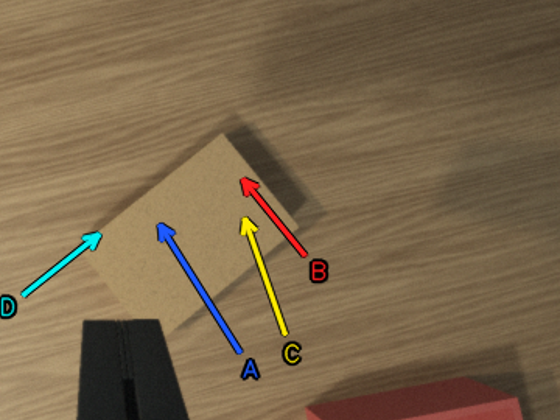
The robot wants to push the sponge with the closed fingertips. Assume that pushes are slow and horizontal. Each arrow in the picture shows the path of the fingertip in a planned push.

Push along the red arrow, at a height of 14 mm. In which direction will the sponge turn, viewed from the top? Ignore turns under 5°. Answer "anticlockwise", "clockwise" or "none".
anticlockwise
